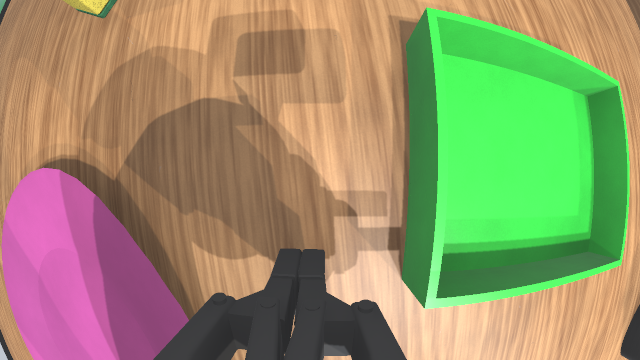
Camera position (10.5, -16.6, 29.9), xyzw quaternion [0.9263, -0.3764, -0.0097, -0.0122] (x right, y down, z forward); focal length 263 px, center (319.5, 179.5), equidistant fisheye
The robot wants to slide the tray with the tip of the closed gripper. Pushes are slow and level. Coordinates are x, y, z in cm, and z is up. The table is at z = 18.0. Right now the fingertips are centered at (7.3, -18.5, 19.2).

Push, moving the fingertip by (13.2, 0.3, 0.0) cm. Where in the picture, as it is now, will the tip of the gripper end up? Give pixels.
(488, 67)

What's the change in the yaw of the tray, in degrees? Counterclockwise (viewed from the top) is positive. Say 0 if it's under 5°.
-26

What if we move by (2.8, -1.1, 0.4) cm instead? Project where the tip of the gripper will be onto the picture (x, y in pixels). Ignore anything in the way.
(370, 244)
